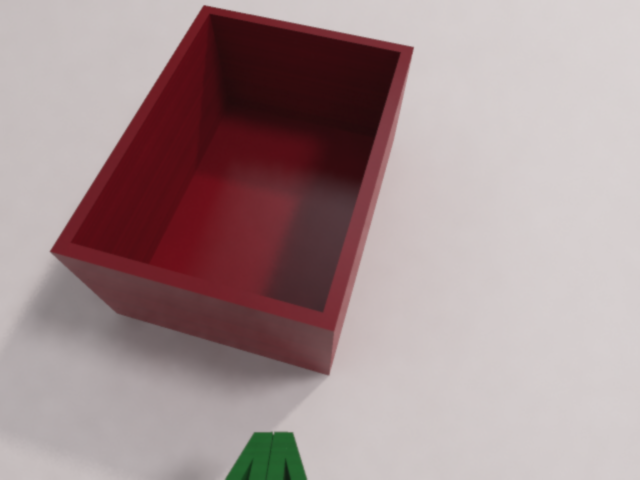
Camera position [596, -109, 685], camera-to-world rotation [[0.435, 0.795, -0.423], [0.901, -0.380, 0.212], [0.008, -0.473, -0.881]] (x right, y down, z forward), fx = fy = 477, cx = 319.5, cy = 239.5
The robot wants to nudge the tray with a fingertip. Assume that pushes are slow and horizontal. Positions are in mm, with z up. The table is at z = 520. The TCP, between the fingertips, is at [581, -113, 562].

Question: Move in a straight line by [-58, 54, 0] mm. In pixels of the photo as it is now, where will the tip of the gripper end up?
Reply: [358, 181]

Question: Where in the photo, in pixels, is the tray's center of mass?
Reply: [265, 190]

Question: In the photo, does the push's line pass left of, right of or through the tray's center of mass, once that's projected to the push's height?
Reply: Right of it

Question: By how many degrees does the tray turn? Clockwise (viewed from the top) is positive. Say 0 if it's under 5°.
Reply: -30

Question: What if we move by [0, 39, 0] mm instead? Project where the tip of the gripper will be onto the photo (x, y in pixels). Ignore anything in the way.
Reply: [415, 369]

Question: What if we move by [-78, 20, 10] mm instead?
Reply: [229, 152]
